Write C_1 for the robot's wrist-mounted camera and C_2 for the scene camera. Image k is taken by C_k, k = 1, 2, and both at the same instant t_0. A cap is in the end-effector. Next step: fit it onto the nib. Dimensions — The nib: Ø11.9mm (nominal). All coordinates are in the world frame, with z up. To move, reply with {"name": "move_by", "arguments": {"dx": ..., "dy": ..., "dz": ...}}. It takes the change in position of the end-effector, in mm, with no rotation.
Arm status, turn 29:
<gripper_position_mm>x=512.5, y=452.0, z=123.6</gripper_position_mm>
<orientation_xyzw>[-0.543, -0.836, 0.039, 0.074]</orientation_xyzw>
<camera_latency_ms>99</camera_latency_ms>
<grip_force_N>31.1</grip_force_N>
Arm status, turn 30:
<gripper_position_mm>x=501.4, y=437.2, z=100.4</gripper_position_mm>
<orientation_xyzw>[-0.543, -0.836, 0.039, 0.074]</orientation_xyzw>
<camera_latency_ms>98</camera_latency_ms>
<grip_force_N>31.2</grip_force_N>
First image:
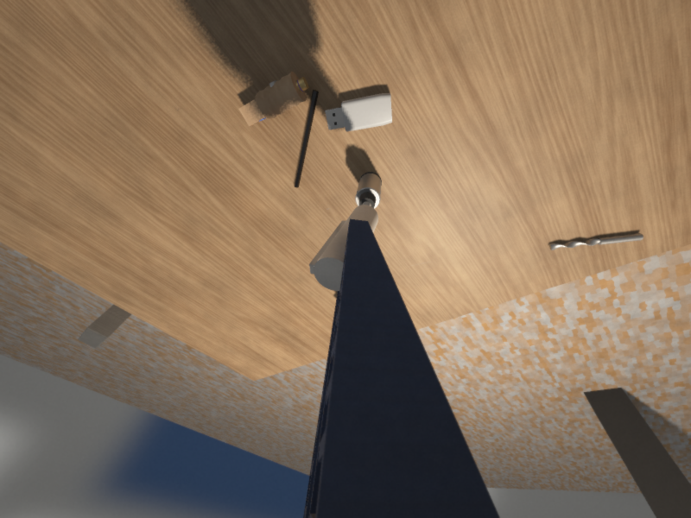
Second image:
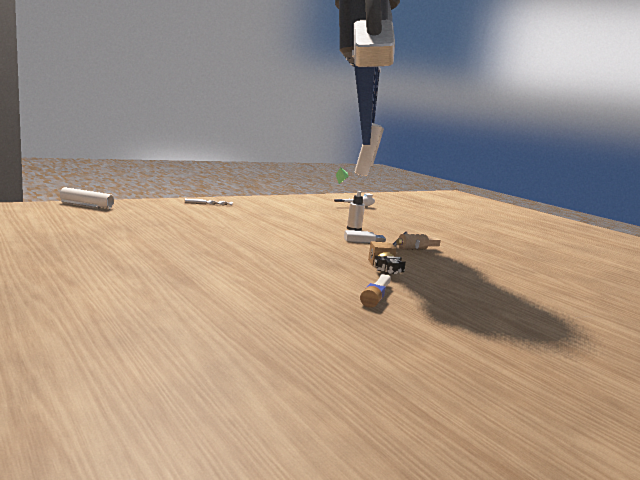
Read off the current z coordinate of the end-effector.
100.4 mm
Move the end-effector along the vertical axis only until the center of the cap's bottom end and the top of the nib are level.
{"name": "move_by", "arguments": {"dx": 0.0, "dy": 0.0, "dz": -21.4}}
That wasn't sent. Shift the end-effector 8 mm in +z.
{"name": "move_by", "arguments": {"dx": 0.0, "dy": 0.0, "dz": 8.0}}
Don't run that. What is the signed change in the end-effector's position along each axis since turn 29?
x=-11.1, y=-14.8, z=-23.2
